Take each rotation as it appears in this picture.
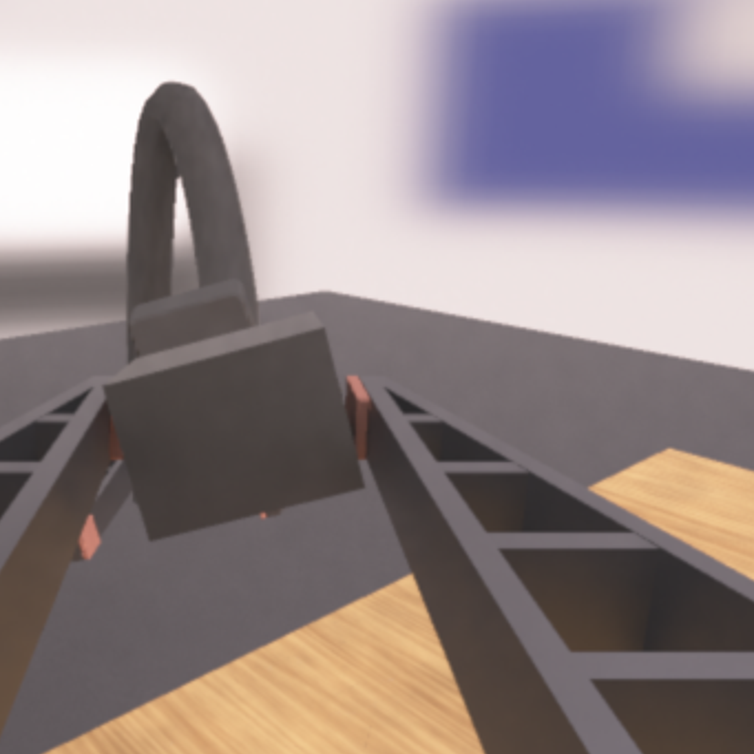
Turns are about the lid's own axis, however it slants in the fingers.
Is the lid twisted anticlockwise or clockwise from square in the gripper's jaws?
anticlockwise
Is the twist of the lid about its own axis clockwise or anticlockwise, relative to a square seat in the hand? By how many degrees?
anticlockwise, 15 degrees
